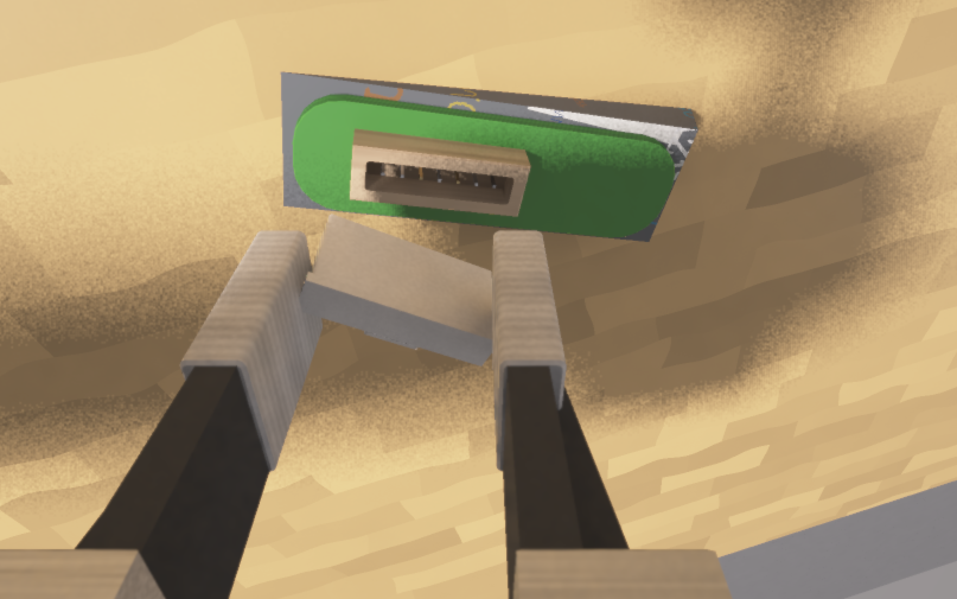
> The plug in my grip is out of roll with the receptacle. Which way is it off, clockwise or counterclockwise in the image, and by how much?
Clockwise, by 14.7°.
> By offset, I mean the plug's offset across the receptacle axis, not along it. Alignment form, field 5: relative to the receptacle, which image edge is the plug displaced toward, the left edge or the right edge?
Left edge
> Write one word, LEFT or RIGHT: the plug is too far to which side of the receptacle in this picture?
LEFT
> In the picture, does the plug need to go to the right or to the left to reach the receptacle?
It needs to go to the right.
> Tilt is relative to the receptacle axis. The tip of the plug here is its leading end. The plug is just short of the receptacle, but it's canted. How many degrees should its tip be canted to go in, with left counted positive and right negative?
+6.0°
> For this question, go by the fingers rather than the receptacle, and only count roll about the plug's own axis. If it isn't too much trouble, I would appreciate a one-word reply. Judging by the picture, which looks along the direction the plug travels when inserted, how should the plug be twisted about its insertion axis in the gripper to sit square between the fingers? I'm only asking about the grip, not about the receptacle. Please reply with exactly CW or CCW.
CCW
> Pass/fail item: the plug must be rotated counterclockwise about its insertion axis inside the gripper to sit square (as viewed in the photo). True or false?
True
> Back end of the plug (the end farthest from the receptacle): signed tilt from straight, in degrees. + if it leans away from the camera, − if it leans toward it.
3.7°
